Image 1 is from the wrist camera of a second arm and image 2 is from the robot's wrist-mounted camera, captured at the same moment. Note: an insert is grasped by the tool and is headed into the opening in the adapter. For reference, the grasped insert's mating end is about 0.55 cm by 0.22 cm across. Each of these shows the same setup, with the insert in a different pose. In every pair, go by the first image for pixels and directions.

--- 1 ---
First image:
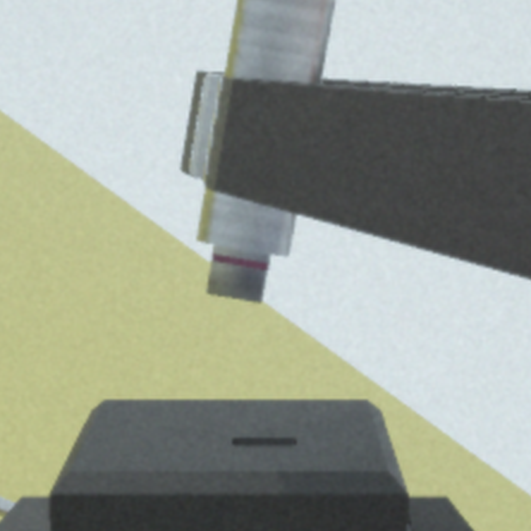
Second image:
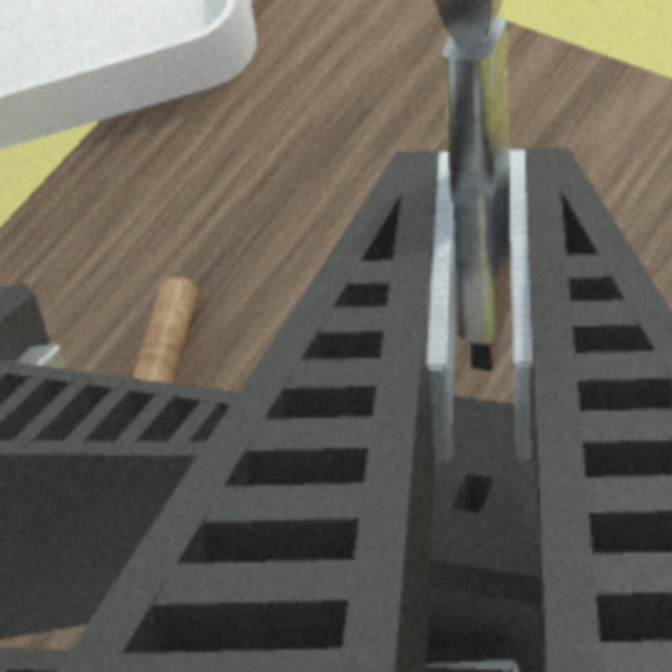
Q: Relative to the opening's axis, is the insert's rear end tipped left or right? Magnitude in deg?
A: Right, 10.2°
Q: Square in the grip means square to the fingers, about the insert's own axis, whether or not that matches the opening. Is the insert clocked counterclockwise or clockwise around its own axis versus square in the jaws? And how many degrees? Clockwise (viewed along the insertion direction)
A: Clockwise, 12.5°
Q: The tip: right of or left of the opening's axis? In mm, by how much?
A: Left, 2.8 mm
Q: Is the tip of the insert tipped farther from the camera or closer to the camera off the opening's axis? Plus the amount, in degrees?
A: Farther, 0.1°
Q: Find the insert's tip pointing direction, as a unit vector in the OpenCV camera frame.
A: [-0.17, 0.97, 0.18]

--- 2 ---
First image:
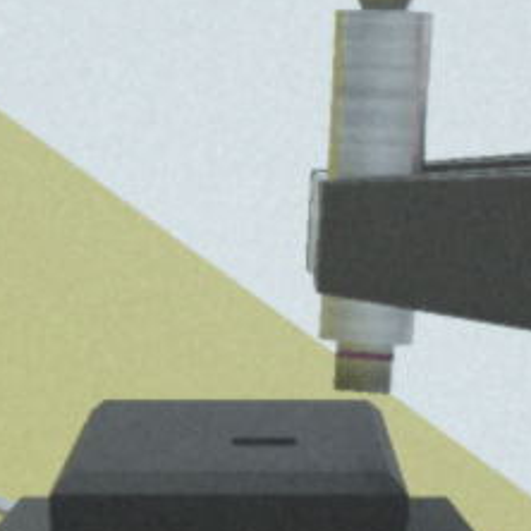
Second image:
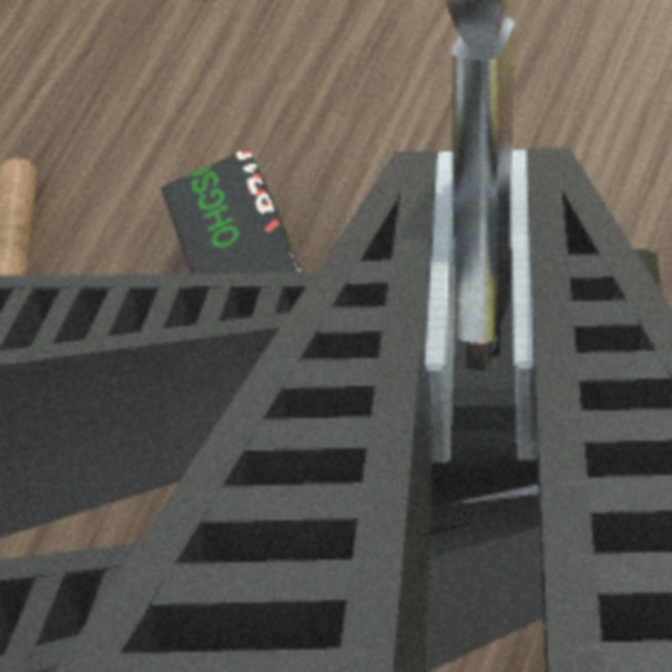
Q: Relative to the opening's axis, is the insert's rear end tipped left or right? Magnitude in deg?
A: Right, 2.7°
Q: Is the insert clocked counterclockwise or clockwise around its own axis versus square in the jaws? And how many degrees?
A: Clockwise, 12.8°
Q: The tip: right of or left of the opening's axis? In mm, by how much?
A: Right, 9.5 mm
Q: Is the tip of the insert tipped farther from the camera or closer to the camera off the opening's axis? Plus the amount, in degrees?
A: Closer, 2.3°
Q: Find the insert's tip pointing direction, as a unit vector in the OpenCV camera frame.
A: [-0.04, 0.99, 0.14]

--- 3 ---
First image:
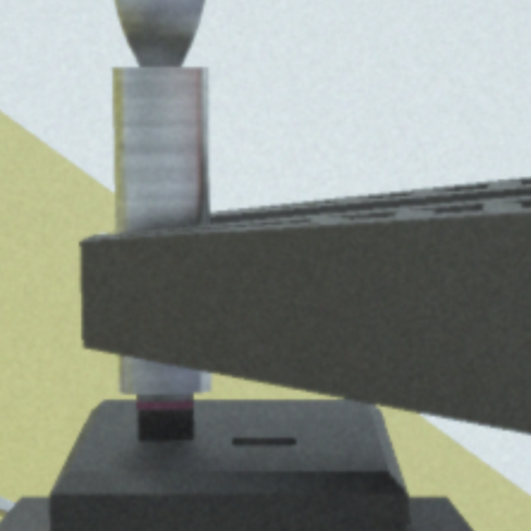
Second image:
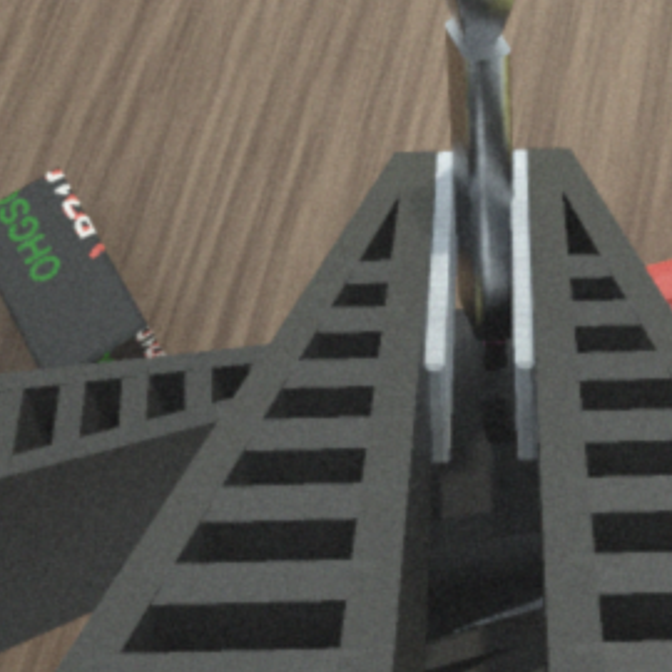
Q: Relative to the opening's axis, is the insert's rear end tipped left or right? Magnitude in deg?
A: 0.0°
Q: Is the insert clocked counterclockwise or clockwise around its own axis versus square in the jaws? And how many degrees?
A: Counterclockwise, 15.9°
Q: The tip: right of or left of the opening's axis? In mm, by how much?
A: Left, 9.5 mm
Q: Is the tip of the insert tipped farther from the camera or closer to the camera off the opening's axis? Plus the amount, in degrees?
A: 0.0°
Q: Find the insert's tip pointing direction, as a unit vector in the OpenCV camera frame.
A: [0.01, 0.98, 0.18]

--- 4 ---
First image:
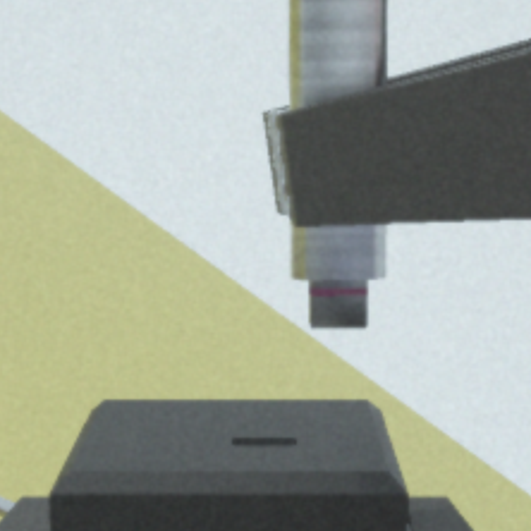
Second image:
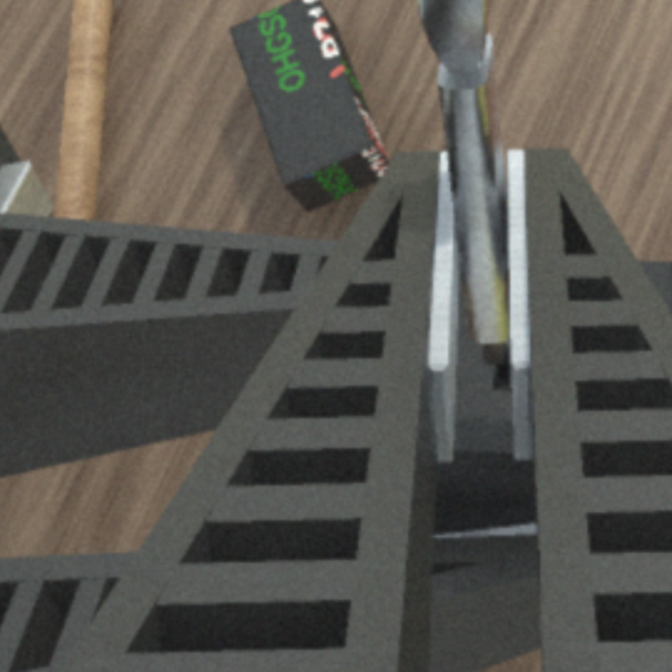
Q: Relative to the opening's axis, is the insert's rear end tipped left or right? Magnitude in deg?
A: Left, 0.5°
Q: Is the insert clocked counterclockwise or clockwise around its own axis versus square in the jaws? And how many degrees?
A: Clockwise, 4.2°
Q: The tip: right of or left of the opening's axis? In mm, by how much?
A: Right, 7.1 mm
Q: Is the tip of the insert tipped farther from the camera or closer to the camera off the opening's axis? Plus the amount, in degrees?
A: Farther, 2.1°
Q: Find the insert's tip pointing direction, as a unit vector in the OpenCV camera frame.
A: [0.02, 0.98, 0.21]
